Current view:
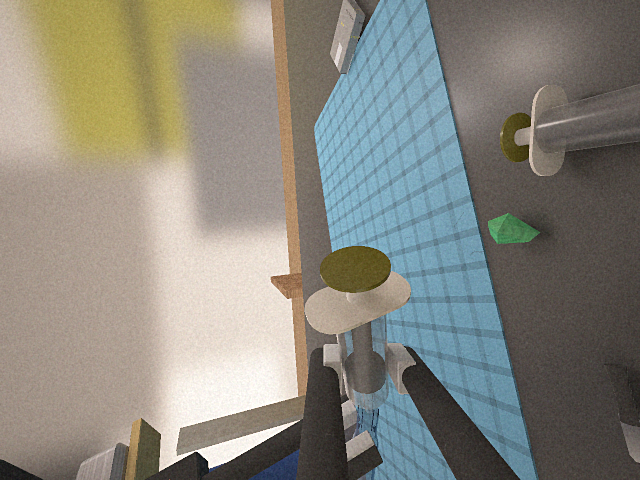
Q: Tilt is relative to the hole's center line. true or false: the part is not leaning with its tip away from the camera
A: false
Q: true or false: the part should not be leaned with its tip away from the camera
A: true
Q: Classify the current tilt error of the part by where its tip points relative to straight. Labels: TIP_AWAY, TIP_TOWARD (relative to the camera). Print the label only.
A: TIP_AWAY
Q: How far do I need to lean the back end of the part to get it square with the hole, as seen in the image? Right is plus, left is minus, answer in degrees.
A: 6°
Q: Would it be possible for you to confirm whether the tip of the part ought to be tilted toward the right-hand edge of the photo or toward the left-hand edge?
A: It ought to be tilted toward the left-hand edge.
